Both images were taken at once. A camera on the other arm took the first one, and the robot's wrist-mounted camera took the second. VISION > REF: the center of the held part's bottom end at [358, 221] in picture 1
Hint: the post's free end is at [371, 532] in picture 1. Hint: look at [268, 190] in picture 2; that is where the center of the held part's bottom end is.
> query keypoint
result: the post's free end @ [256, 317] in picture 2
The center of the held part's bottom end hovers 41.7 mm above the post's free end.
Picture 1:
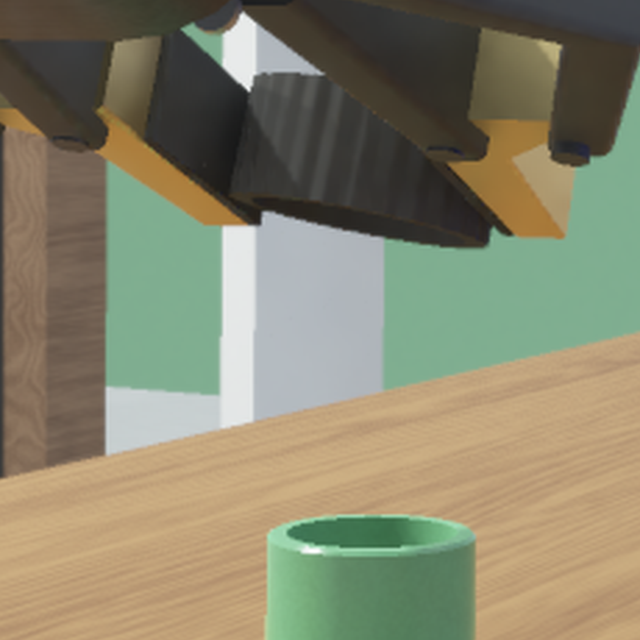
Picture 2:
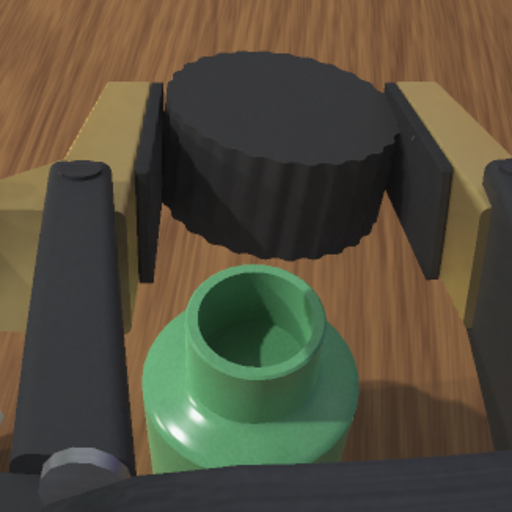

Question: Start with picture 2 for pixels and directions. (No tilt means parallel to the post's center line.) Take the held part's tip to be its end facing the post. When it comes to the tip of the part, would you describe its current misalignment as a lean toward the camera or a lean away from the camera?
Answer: Toward

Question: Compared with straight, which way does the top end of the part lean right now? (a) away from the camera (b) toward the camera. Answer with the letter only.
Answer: a

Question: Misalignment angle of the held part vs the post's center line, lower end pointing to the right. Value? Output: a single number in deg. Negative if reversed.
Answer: -5

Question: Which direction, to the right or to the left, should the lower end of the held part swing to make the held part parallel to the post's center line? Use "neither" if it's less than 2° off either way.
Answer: right

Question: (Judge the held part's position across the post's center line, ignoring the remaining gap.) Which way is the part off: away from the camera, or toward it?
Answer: toward

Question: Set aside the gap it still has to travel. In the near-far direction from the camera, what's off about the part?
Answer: It's too near the camera.
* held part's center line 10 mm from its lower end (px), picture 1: [373, 146]
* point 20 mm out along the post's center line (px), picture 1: [373, 382]
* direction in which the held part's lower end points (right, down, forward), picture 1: [-0.19, 0.98, -0.11]
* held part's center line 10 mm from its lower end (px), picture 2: [278, 134]
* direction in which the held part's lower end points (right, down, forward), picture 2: [-0.11, 0.87, 0.47]
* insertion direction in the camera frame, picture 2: [0.00, 0.75, 0.66]
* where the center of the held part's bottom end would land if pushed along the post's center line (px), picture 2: [256, 340]
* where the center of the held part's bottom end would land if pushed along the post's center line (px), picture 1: [356, 539]

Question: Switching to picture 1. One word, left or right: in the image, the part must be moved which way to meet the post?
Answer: right

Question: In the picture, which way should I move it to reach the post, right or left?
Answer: right
